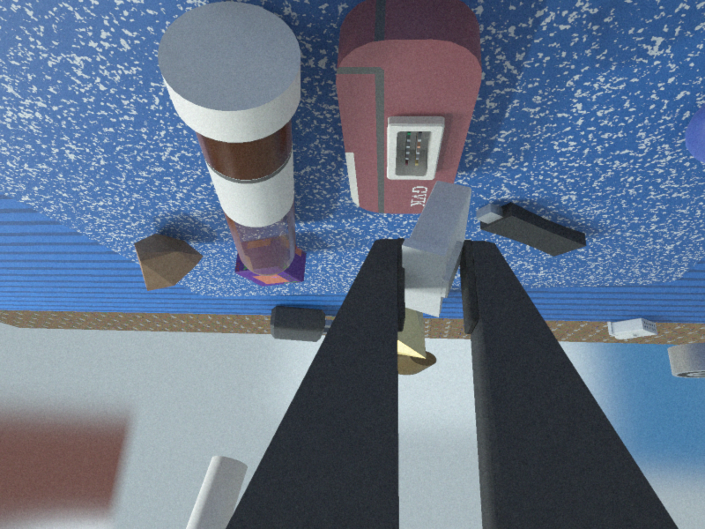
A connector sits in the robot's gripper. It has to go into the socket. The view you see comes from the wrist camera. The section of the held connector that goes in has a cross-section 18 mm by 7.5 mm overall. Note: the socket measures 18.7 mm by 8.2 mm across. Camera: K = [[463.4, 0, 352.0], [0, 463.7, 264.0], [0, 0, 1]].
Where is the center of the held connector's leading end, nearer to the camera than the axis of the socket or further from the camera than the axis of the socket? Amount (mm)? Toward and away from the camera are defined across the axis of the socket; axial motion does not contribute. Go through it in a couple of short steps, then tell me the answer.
Leading end at (450, 214), socket at (413, 155)
Gap along the axis ≈ 17.3 mm
Pushed straight in, it lands at (449, 147)
Its miss has a component of 5.9 px nearer to the camera
Scale that way ≈ 2.44 px/mm
Offset = 5.9 / 2.44 = 2.4 mm
Final answer: Nearer, 2.4 mm
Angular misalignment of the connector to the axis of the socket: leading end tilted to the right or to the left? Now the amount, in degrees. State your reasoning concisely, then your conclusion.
Leading end at (450, 214)
20 mm back along its center line: (422, 282)
If it were straight, that would be at (452, 302)
The difference has a component of 30.9 px to the left
At about 5.09 px/mm, that's 30.9 / 5.09 = 6.1 mm
Its rear end leans asin(6.1 / 20) = 18° that way, so its leading end points to the right
Final answer: Right, 18 degrees
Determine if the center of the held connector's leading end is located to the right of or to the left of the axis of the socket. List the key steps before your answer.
Leading end at (450, 214), socket at (413, 155)
Gap along the axis ≈ 17.3 mm
Pushed straight in, it lands at (449, 147)
Its miss has a component of 36.3 px to the right
Scale that way ≈ 4.29 px/mm
Offset = 36.3 / 4.29 = 8.5 mm
Final answer: Right
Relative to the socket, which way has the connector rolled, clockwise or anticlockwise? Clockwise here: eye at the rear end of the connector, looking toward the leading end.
Anticlockwise
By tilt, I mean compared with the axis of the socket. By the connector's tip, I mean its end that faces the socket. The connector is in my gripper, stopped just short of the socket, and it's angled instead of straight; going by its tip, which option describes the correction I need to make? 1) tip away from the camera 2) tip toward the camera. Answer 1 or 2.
2
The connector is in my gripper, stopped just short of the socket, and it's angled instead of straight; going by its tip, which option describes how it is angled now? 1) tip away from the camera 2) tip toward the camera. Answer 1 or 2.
1
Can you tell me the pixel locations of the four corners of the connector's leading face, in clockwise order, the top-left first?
(436, 179), (472, 186), (463, 246), (432, 238)
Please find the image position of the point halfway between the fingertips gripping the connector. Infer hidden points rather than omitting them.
(432, 247)
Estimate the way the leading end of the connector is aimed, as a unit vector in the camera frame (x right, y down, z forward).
[0.40, -0.73, 0.56]
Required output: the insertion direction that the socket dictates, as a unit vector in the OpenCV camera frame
[0.05, -0.94, 0.35]
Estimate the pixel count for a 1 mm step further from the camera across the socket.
2.4
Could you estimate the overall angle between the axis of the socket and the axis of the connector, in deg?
26 degrees
